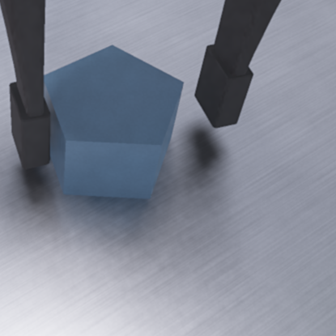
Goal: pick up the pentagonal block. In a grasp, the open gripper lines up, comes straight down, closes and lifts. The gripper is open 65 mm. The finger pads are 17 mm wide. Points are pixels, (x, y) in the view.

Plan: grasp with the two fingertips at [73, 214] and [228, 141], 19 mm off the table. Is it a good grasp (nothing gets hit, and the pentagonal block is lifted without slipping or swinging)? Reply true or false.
false
